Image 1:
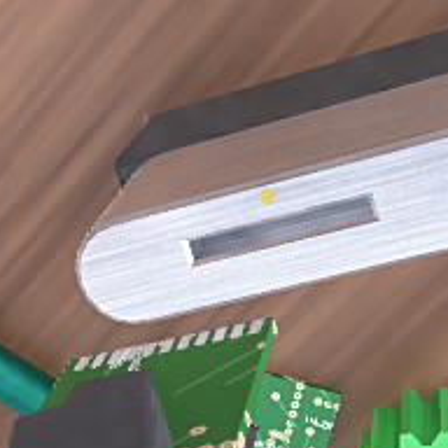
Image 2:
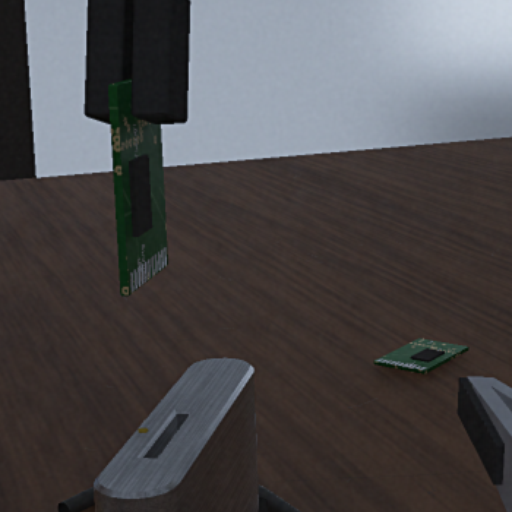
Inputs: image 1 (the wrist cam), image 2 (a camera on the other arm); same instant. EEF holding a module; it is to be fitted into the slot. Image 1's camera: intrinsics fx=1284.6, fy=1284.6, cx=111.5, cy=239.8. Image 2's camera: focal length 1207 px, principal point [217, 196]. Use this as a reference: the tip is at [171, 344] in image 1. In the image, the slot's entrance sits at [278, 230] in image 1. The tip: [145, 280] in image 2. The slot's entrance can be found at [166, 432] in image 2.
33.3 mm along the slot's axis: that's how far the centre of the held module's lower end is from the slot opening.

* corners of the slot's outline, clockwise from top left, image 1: [186, 243], [368, 197], [374, 217], [192, 262]
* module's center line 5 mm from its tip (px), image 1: [162, 363]
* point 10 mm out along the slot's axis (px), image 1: [269, 255]
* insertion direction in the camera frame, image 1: [0.23, -0.32, 0.92]
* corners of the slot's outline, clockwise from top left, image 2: [176, 410], [189, 411], [155, 457], [141, 456]
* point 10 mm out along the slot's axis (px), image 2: [164, 384]
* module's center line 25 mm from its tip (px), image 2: [138, 147]
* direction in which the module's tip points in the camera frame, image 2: [0.04, 0.98, 0.17]
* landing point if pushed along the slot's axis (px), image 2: [154, 448]
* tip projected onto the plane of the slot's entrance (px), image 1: [217, 246]
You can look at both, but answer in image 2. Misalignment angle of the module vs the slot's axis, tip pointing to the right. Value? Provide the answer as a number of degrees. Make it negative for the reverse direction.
0.2
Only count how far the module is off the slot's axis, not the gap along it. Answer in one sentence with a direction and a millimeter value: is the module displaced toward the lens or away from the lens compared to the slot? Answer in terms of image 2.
It is displaced 8 mm toward the lens.
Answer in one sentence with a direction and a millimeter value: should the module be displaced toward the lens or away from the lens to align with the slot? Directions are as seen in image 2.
It should be displaced 8 mm away from the lens.
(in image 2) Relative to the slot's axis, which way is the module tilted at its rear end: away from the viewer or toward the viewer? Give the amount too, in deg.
away, 0.1°
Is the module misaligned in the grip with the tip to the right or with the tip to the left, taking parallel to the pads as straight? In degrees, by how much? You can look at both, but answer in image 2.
right, 0.4°
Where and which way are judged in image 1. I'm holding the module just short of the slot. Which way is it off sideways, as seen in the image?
Left.
